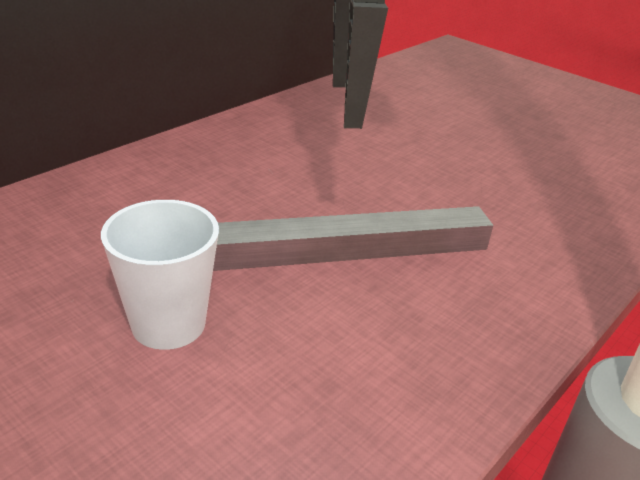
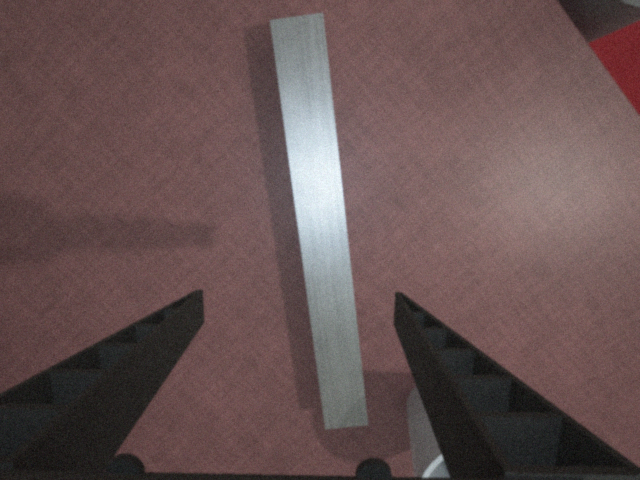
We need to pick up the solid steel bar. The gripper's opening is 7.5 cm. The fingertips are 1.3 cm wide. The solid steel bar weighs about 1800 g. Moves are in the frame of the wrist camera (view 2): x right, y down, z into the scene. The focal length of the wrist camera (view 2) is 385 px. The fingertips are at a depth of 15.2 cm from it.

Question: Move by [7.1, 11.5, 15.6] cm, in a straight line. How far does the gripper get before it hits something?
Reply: About 13.0 cm
